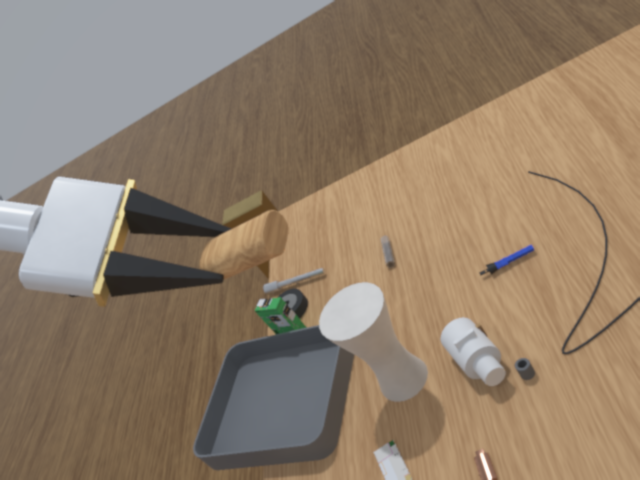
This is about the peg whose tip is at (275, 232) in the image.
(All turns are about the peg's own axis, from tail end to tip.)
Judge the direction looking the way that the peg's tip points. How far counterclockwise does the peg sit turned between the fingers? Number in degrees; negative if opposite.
4
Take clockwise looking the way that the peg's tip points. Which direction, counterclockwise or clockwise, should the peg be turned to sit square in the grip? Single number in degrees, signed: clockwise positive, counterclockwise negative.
4
